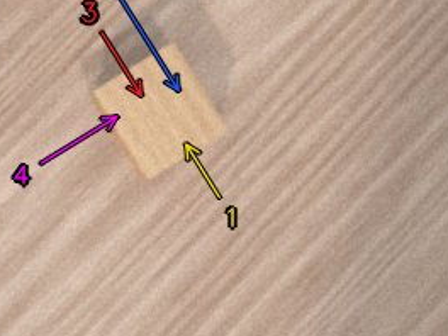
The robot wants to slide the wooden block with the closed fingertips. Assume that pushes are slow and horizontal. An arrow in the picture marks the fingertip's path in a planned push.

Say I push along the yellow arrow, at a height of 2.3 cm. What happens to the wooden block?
It slides along with almost no turn.
